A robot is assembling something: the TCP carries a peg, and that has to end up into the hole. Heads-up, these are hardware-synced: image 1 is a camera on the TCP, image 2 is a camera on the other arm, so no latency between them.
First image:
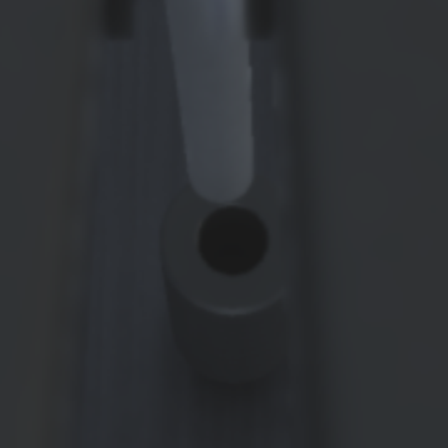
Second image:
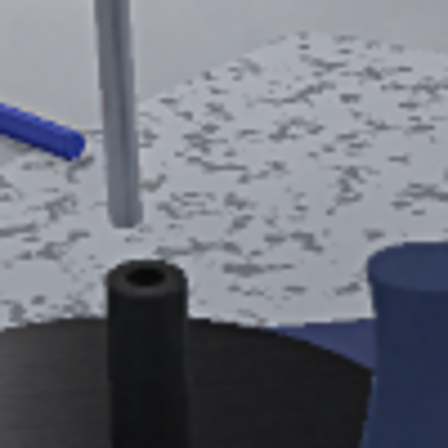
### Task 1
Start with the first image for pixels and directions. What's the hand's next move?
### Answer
Shift the peg 1 mm right and 3 mm toward the bottom of the picture. Then slide it straight in.
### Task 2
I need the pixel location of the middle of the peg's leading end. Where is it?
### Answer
[220, 171]
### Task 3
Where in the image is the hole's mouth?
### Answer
[232, 239]
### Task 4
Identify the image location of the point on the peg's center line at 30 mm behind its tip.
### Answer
[208, 21]
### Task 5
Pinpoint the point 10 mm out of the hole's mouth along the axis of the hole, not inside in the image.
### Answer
[231, 206]
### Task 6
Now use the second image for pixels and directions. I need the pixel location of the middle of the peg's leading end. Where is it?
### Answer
[126, 220]
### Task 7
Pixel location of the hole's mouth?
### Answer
[145, 276]
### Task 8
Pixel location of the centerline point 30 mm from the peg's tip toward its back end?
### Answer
[113, 33]
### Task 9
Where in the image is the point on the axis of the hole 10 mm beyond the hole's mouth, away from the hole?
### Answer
[144, 216]
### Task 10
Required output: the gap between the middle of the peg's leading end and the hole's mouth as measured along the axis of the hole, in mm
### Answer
10 mm
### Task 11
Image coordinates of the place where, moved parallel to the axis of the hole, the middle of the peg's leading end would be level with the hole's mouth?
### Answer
[128, 280]
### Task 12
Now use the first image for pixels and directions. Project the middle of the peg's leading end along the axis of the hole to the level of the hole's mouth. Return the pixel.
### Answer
[222, 206]
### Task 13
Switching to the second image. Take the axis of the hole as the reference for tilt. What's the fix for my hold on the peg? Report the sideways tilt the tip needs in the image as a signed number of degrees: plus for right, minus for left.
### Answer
-2°
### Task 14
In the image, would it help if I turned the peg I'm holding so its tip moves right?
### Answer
No
